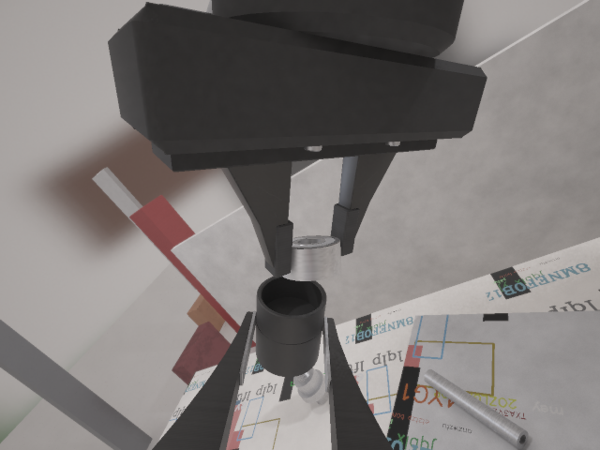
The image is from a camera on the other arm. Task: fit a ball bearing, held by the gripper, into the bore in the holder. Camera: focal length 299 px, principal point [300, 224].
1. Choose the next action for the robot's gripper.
Tilt the ball bearing's rear end 9° right and 17° closer to the camera, pivoting on its leading end. Shift the ball bearing 7.3 mm left and 2.1 mm closer to the camera. Then guide it straight in.

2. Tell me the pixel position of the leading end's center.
[311, 270]

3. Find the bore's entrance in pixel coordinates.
[292, 293]

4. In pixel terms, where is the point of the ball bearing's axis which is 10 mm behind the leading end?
[309, 248]

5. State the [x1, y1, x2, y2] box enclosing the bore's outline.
[261, 275, 321, 314]

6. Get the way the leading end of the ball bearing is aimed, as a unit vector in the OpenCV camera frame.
[0.07, 0.99, 0.14]

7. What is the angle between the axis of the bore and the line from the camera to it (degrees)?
52°

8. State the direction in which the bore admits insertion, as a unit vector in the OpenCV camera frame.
[-0.08, 0.90, 0.43]

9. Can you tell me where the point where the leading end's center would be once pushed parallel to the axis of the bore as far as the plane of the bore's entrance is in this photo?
[308, 291]

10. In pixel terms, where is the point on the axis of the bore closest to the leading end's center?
[293, 272]

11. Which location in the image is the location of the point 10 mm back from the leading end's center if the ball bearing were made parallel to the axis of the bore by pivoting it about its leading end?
[313, 250]
